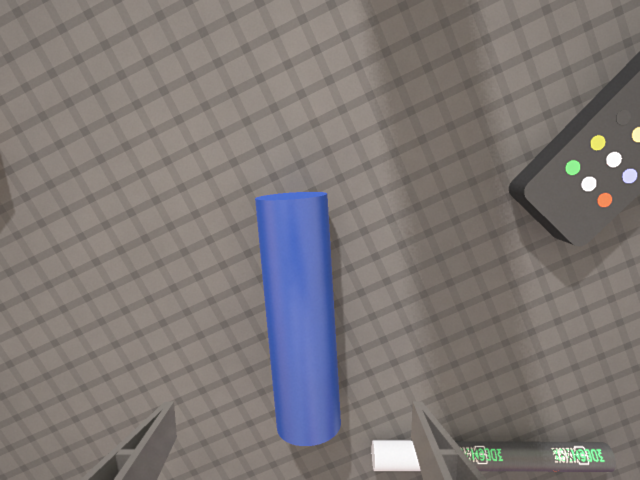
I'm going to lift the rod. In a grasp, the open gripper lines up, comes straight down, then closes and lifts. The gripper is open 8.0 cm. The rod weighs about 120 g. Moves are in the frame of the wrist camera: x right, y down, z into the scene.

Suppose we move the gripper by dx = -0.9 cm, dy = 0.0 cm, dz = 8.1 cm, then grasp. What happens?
It's held firmly, and lifts cleanly.

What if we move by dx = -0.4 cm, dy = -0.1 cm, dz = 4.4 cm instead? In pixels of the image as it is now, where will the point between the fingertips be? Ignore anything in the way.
(290, 373)

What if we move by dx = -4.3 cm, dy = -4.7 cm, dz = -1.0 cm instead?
(155, 283)

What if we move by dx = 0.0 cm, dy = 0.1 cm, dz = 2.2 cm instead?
(297, 397)

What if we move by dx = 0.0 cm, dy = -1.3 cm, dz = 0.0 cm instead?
(293, 381)

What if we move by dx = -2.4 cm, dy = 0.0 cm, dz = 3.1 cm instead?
(240, 387)

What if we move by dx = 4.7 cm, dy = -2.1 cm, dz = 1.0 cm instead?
(424, 350)

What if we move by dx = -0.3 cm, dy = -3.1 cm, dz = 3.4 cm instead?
(290, 311)
